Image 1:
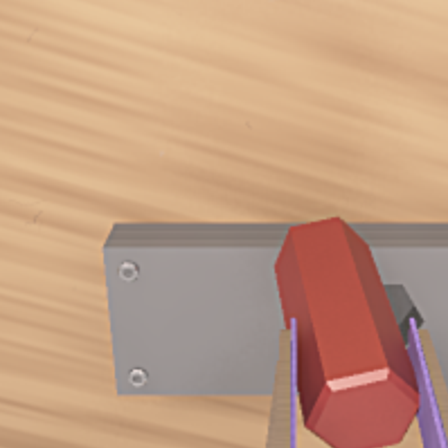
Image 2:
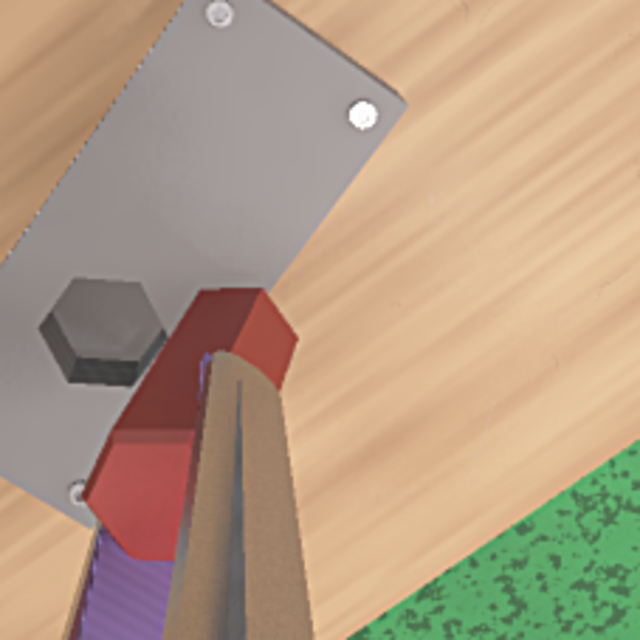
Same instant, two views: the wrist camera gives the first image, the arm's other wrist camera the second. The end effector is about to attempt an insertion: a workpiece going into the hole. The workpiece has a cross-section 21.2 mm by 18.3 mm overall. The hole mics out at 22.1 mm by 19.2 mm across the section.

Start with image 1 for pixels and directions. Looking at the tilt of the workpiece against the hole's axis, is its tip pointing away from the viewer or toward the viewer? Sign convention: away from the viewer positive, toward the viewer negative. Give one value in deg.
-9.6

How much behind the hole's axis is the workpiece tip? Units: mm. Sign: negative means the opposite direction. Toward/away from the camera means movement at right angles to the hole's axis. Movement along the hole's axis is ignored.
-20.2

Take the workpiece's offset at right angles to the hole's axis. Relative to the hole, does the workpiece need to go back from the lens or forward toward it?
Back from the lens, 20.2 mm.

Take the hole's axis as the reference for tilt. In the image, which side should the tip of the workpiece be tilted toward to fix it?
Right

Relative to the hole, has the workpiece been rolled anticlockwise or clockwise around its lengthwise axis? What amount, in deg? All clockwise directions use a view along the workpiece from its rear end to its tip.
10.9 degrees anticlockwise

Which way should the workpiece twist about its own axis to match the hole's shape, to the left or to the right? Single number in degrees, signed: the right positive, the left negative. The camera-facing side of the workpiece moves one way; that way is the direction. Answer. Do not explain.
10.9
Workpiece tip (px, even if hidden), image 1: [320, 252]
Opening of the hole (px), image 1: [376, 321]
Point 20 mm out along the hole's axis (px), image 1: [384, 370]
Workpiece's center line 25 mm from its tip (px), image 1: [340, 324]
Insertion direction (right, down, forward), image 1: [0.00, -0.40, 0.92]
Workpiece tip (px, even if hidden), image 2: [238, 336]
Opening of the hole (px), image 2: [103, 333]
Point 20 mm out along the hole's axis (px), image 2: [87, 385]
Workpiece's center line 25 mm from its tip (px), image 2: [204, 406]
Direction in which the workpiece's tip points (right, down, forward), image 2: [0.15, -0.25, 0.96]
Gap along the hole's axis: 2.0 mm
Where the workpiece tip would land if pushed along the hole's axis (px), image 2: [238, 331]
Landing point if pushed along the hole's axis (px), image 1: [320, 248]
